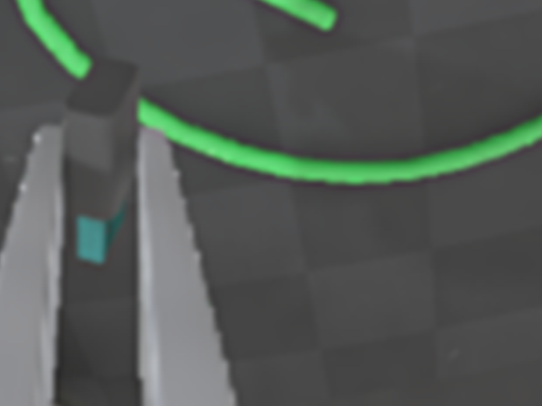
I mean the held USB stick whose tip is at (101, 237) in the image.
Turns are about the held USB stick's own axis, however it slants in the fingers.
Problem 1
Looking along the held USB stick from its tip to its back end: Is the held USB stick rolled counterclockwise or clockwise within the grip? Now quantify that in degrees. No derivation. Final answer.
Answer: Counterclockwise, 19 degrees
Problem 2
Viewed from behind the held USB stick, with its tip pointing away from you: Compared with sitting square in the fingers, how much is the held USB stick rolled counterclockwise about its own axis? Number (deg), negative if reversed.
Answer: -19
